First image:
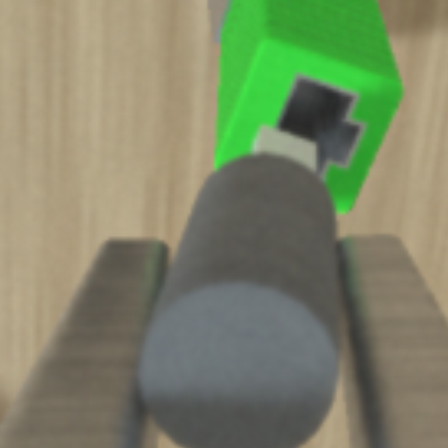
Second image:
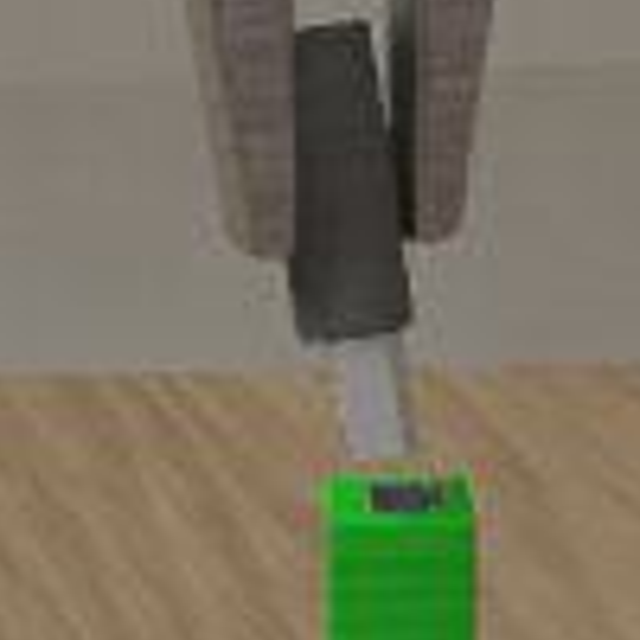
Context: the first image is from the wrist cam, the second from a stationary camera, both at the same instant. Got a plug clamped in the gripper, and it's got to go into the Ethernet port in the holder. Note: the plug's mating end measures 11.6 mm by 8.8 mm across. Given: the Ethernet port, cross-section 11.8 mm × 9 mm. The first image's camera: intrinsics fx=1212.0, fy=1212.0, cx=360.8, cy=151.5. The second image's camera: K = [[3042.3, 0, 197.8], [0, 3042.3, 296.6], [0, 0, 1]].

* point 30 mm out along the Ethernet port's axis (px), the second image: x=396, y=260
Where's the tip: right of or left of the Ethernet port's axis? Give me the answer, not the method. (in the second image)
left
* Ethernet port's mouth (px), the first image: x=308, y=130
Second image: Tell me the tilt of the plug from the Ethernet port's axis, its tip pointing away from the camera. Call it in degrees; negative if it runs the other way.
-9.1
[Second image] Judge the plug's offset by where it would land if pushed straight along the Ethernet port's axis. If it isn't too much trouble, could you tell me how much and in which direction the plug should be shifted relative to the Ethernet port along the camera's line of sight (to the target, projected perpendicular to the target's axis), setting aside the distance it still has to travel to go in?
4.6 mm away from the camera
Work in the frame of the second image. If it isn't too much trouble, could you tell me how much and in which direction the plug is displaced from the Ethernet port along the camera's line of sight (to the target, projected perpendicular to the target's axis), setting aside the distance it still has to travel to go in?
4.6 mm toward the camera
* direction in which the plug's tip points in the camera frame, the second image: [0.15, 0.99, 0.06]
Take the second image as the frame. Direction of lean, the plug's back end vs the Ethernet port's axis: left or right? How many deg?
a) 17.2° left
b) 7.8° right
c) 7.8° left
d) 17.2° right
c
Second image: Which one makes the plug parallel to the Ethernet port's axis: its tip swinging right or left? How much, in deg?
7.8° left
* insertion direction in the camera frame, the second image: [0.03, 0.97, 0.23]
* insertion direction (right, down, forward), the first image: [-0.09, -0.43, 0.90]
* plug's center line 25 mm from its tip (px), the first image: x=259, y=251
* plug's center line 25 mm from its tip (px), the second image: x=344, y=251
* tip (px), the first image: x=271, y=180
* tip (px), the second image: x=374, y=454
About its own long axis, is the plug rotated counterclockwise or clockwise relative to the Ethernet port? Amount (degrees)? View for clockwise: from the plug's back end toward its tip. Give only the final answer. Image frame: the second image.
0.5° counterclockwise
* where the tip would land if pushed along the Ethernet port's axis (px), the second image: x=375, y=508
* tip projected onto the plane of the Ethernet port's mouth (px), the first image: x=270, y=154
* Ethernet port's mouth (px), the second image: x=398, y=497
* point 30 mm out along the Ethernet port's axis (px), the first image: x=323, y=261
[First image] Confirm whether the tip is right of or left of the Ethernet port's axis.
left
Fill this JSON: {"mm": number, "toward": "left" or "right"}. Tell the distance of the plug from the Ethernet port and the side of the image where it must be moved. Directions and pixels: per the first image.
{"mm": 4.7, "toward": "right"}
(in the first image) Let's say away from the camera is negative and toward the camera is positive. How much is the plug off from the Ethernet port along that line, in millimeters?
-2.7 mm
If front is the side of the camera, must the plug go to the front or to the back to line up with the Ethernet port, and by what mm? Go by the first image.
To the front, 2.7 mm.
